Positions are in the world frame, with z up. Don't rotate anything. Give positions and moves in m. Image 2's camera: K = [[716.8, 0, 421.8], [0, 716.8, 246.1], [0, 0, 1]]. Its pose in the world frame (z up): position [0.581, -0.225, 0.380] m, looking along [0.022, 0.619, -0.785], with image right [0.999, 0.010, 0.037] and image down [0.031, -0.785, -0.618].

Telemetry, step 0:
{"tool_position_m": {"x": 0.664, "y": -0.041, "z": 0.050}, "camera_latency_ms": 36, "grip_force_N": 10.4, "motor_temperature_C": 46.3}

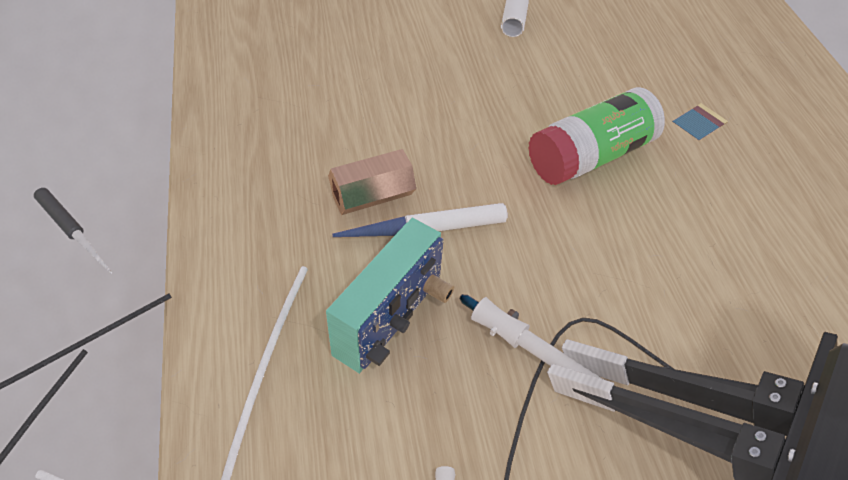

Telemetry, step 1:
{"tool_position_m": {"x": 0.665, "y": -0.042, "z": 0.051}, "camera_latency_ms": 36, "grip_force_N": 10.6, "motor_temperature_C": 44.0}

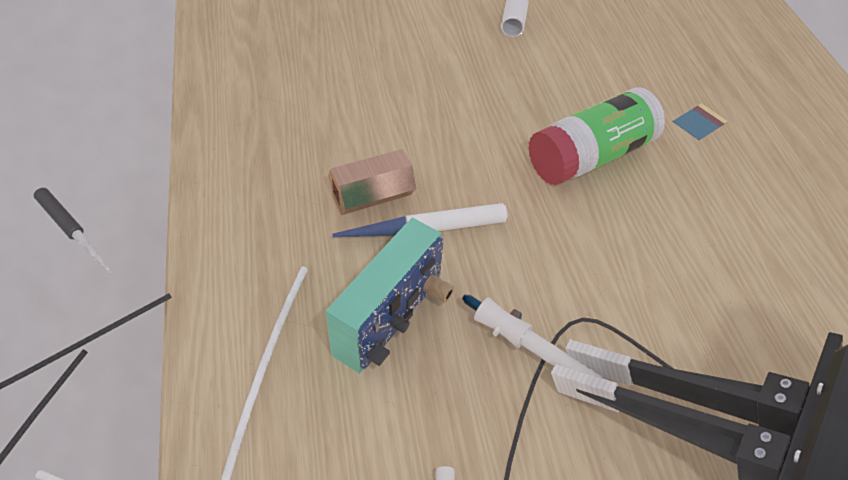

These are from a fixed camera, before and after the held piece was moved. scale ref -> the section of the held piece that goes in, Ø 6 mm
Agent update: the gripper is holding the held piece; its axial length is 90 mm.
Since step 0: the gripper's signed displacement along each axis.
{"x": 0.001, "y": -0.001, "z": 0.001}
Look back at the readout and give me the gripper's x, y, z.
{"x": 0.665, "y": -0.042, "z": 0.051}
